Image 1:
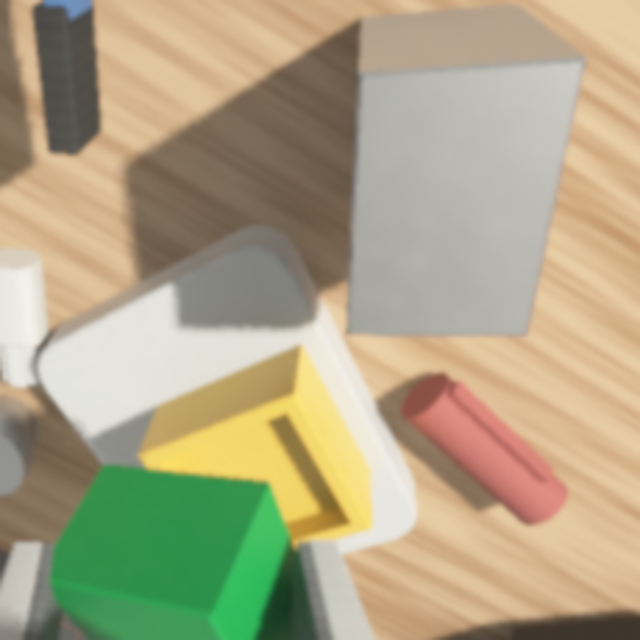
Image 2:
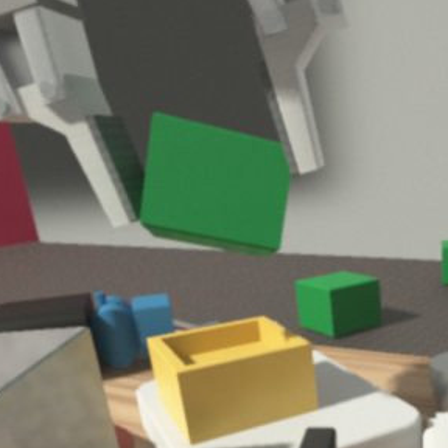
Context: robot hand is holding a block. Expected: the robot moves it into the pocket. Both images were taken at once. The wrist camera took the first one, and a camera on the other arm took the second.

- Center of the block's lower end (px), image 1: (211, 527)
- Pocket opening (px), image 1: (254, 493)
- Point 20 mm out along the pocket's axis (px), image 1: (245, 542)
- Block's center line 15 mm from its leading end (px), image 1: (184, 584)
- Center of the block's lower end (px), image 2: (211, 243)
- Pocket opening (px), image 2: (226, 340)
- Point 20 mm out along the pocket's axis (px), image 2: (217, 286)
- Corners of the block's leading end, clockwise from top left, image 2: (142, 226), (276, 251), (265, 257), (154, 236)
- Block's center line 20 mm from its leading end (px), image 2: (220, 179)
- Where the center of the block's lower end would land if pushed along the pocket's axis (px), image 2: (229, 357)
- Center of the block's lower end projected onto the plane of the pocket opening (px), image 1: (235, 430)
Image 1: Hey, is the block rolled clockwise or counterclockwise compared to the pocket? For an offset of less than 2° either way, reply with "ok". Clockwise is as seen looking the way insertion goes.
Clockwise
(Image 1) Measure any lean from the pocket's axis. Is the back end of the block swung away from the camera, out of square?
Yes
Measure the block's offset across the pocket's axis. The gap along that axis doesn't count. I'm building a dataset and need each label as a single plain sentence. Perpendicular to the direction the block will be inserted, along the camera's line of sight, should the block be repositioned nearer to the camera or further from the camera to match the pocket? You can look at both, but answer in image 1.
It should be repositioned further from the camera.
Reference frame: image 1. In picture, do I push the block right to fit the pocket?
Yes
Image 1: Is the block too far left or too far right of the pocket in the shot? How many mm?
Left, 8.4 mm
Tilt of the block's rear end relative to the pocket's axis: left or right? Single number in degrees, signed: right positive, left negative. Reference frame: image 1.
-10
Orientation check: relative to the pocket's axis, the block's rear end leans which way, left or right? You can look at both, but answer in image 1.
Left
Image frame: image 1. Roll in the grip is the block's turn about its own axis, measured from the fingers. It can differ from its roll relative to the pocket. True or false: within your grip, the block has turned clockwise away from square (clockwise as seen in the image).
False
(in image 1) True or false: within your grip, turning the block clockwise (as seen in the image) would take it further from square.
False
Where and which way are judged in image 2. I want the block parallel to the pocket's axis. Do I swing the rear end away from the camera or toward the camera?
Toward
